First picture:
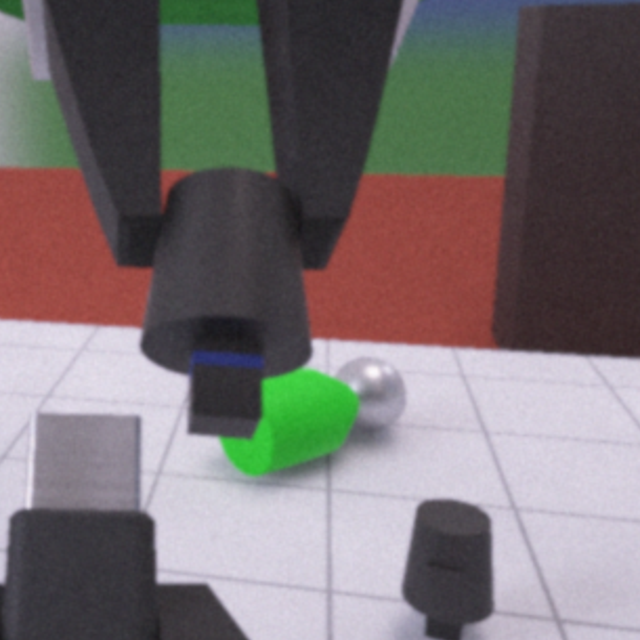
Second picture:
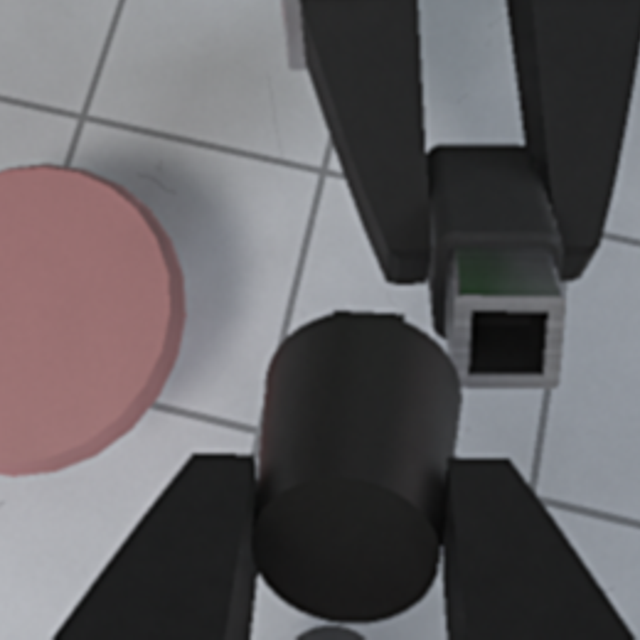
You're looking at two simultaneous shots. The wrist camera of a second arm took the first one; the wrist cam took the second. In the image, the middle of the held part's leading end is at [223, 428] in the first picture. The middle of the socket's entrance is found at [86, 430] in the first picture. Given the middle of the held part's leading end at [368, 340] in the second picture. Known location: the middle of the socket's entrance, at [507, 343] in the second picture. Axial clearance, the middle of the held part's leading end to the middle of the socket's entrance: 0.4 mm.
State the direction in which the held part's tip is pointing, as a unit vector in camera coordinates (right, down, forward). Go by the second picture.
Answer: [0.09, -0.35, 0.93]
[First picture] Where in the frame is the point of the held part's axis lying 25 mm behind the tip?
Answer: [228, 232]
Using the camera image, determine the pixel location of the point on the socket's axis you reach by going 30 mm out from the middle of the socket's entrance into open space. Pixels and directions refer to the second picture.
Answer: [551, 562]
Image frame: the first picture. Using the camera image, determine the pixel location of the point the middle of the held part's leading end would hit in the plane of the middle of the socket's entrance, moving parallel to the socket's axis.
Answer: [223, 431]
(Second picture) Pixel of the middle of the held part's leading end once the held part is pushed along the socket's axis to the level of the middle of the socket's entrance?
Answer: [368, 338]
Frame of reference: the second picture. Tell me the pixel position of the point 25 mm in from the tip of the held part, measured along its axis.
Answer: [349, 512]
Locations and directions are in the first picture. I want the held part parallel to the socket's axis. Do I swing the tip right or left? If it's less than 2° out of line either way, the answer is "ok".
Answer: right
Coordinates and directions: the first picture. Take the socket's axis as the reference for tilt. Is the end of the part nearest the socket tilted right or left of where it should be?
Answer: left
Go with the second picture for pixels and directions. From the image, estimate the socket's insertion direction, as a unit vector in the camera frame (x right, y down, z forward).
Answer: [0.02, -0.35, 0.94]
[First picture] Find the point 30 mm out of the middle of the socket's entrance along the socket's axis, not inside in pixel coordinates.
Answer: [93, 200]
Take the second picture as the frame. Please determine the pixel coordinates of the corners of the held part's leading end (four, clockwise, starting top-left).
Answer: [333, 308], [405, 312], [403, 371], [333, 367]
